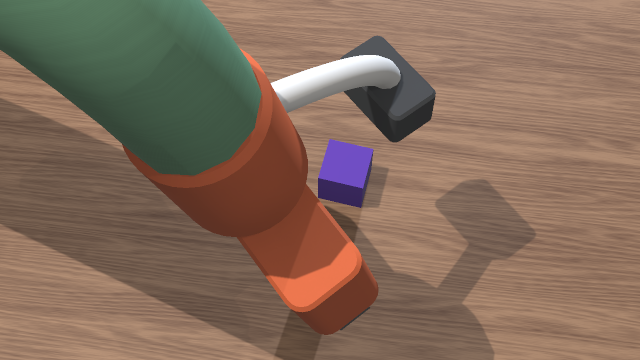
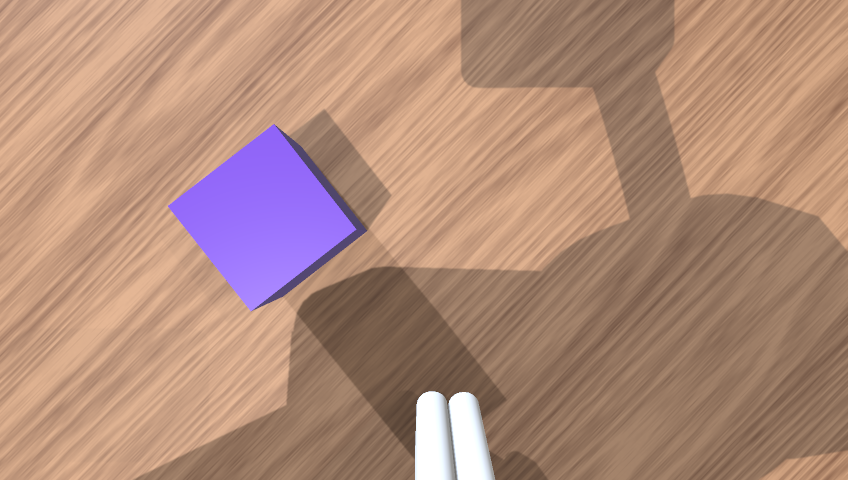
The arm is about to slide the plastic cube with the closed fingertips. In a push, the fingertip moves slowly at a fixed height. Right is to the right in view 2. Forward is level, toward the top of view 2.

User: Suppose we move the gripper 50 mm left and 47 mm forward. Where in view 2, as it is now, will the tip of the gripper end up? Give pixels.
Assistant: [245, 241]

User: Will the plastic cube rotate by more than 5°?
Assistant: Yes

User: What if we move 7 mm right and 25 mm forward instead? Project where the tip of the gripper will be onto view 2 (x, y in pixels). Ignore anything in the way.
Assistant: [472, 328]

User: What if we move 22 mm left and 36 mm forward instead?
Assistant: [357, 283]
